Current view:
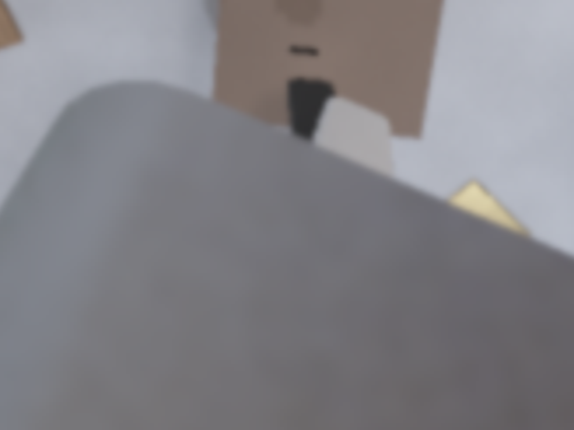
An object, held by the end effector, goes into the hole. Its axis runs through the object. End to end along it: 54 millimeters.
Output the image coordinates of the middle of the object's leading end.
[308, 80]
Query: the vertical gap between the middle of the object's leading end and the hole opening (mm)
11
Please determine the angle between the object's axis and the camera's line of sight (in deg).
20
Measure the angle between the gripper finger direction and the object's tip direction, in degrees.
18
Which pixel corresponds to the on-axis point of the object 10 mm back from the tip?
[311, 100]
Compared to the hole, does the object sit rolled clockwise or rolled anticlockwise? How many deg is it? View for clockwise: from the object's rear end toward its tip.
Can't tell exactly from this view: somewhere between 26 degrees clockwise and 10 degrees anticlockwise. A closer look or another angle would help.
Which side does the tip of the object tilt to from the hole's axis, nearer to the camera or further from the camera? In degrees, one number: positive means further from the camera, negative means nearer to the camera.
8
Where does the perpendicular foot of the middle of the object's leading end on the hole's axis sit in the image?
[300, 79]
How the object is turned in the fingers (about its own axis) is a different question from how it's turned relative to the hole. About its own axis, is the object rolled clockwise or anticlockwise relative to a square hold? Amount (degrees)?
Unclear from this view: somewhere between 11 degrees clockwise and 25 degrees anticlockwise. I'd look again from closer, or from another side.
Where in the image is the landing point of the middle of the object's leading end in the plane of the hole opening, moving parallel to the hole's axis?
[311, 51]
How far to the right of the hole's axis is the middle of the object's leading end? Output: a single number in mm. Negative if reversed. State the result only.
1
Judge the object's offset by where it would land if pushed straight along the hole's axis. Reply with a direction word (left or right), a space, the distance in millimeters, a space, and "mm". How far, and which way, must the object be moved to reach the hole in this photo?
left 1 mm
